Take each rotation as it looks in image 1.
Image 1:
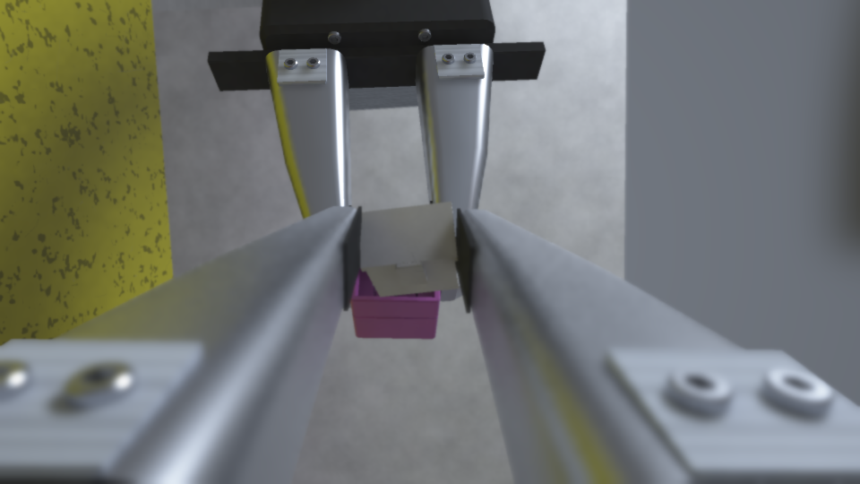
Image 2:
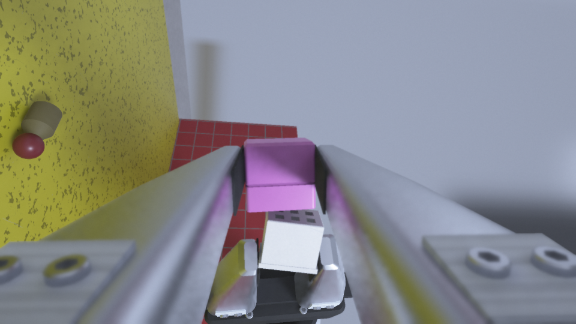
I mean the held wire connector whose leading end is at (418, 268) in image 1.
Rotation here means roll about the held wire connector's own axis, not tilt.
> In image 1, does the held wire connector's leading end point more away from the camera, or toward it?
Away
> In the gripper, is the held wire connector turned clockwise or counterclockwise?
Counterclockwise
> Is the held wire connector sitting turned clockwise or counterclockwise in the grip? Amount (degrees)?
4° counterclockwise
